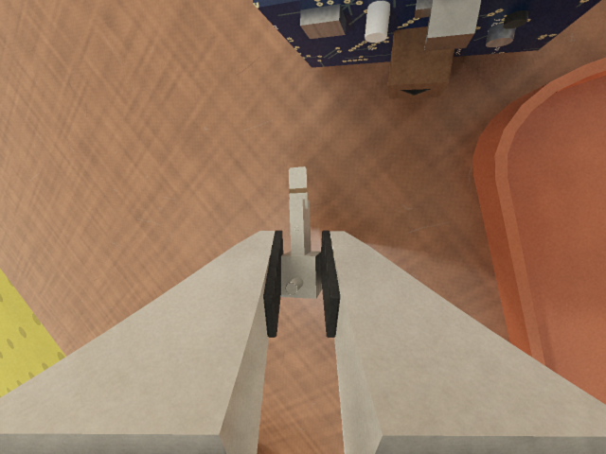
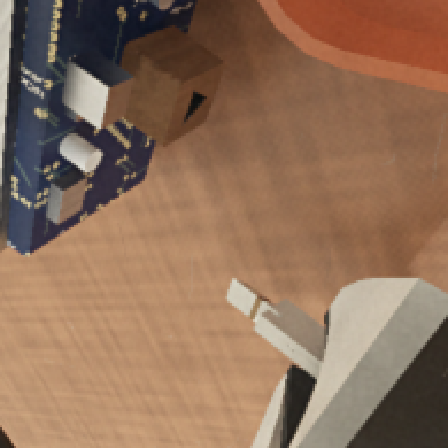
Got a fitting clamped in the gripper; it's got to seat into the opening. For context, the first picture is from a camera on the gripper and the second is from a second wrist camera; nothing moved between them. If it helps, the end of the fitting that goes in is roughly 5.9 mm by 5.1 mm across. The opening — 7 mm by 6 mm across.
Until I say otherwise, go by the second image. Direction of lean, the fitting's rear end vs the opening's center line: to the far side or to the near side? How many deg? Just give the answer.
near side, 14°
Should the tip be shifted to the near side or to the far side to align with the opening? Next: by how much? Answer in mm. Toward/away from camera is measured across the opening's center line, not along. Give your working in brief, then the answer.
The second image: tip at (233, 285), opening at (194, 104)
The first image: tip at (298, 168), opening at (415, 91)
Let g be the gap along the axis, d the offset away from the second image's camera, and s the offset downward in the second image
s ≈ 24.3 mm
In the second image it looks 26.2 mm out along the axis: 0.94 g + 0.35 d - 0.04 s = 26.2
In the first image it looks -31.9 mm across the axis (right is positive): -0.66 d - 0.75 s = -31.9
Solving: g = 21.2 mm, d = 20.7 mm
Final answer: near side, 20.7 mm
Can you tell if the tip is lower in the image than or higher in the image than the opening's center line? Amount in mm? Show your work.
Tip at (233, 285), opening at (194, 104)
Gap along the axis ≈ 21.4 mm
Pushed straight in, it lands at (154, 228)
Its miss has a component of 123.0 px toward the bottom of the picture
Scale that way ≈ 5.06 px/mm
Offset = 123.0 / 5.06 = 24.3 mm
Final answer: lower, 24.3 mm
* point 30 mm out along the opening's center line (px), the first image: (398, 204)
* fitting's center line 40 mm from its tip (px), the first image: (302, 288)
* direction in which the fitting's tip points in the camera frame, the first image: [-0.03, -1.00, -0.04]
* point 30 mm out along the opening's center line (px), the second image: (330, 201)
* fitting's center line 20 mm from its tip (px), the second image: (305, 340)
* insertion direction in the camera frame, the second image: [-0.81, -0.58, 0.01]
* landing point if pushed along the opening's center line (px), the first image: (301, 96)
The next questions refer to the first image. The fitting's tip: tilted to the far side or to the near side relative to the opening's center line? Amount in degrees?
far side, 12°
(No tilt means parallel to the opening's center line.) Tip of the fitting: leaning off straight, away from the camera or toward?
Away
